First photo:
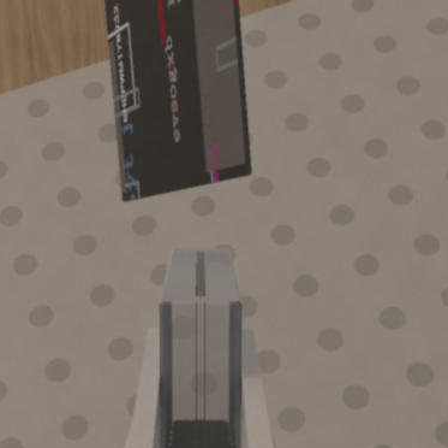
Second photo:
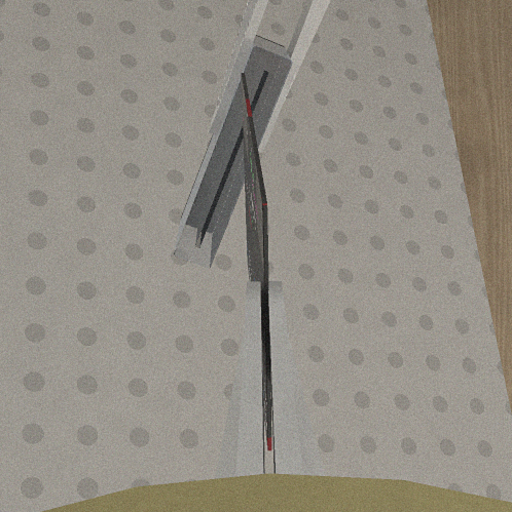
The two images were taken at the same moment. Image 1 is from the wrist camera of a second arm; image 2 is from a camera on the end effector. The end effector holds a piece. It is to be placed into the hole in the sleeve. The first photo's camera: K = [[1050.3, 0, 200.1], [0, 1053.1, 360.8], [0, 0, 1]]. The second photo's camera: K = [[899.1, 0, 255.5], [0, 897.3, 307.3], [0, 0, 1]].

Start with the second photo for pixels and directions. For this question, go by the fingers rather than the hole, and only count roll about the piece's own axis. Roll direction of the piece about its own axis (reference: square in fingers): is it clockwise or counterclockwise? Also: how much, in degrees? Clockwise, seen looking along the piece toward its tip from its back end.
0°
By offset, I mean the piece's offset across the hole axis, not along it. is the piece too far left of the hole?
no
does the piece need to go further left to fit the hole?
yes
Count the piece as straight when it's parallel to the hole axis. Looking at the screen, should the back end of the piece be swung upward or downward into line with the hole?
upward
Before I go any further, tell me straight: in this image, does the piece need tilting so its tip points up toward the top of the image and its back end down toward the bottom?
No
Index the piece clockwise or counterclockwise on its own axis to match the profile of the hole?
Clockwise
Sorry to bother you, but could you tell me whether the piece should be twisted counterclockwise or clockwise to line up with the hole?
Clockwise
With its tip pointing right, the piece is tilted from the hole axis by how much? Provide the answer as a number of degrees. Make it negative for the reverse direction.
-2
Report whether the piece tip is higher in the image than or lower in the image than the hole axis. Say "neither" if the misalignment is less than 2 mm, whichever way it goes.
neither
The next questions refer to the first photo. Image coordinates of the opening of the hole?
x=200, y=270
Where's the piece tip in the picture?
x=178, y=190
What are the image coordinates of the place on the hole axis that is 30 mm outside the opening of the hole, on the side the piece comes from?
x=200, y=86
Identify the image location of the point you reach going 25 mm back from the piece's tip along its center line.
x=165, y=34
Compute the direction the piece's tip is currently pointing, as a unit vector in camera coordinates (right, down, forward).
[0.08, 0.99, 0.11]
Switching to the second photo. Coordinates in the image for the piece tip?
x=245, y=172
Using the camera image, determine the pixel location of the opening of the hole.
x=230, y=162
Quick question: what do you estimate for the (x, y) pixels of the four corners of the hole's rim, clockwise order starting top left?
x=263, y=73, x=267, y=75, x=200, y=245, x=196, y=244
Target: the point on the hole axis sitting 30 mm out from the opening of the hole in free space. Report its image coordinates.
x=230, y=188
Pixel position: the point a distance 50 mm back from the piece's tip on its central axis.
x=256, y=253
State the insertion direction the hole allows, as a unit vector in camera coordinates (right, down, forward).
[-0.02, -0.37, 0.93]
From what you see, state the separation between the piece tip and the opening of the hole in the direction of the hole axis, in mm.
13.4 mm
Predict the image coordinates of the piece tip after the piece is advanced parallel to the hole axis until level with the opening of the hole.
x=245, y=161
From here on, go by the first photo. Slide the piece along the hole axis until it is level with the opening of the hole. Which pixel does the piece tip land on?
x=178, y=271
